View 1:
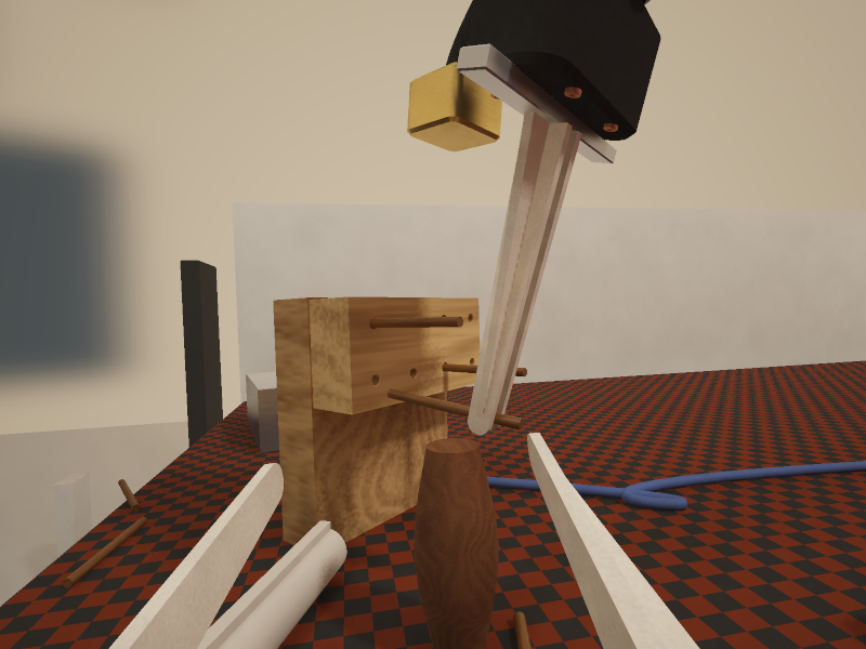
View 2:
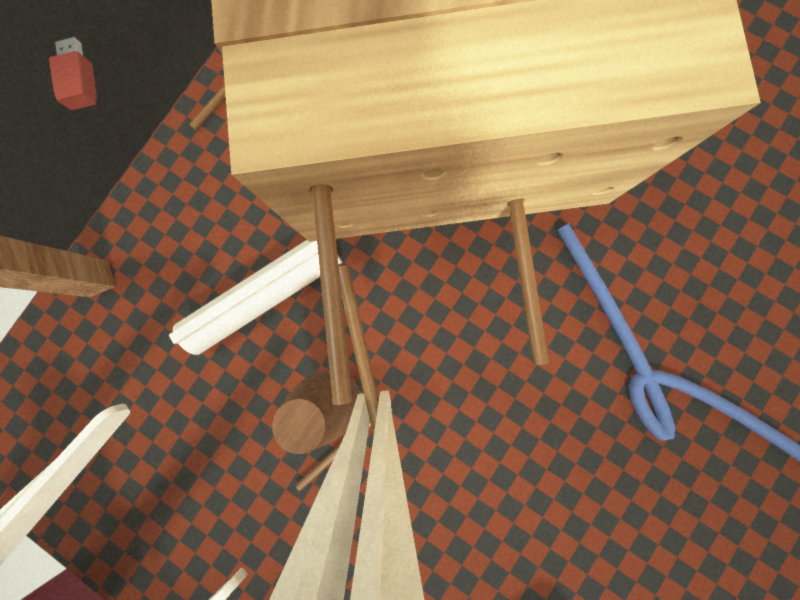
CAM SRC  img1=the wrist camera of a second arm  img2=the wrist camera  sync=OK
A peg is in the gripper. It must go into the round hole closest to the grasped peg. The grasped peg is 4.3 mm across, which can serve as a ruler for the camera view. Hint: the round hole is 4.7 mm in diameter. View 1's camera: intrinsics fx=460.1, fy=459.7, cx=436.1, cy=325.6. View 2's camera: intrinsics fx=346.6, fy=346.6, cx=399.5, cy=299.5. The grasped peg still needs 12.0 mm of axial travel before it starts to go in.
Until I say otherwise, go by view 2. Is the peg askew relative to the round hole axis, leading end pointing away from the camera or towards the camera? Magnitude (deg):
towards, 6°

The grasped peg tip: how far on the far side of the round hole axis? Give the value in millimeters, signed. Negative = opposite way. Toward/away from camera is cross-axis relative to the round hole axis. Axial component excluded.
5.0

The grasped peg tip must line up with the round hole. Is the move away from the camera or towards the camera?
towards

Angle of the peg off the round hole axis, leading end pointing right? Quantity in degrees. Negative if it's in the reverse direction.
-7

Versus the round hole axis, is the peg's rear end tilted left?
no

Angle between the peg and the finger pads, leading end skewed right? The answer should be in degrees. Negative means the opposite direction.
-6
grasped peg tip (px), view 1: (390, 393)
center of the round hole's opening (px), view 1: (376, 380)
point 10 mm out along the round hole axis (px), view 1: (391, 381)
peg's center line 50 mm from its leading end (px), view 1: (492, 417)
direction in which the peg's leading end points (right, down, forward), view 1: [-0.84, -0.11, 0.54]
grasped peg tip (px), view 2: (341, 266)
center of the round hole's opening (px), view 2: (344, 224)
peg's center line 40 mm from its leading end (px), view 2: (369, 387)
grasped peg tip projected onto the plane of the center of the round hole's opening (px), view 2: (338, 230)
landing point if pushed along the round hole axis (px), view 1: (371, 391)

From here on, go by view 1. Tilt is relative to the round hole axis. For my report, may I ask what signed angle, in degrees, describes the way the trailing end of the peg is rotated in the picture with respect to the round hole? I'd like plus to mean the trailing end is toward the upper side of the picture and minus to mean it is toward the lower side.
-6°

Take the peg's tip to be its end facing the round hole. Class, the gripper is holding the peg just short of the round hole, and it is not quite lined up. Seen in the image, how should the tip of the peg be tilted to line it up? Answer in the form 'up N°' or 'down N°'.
down 6°
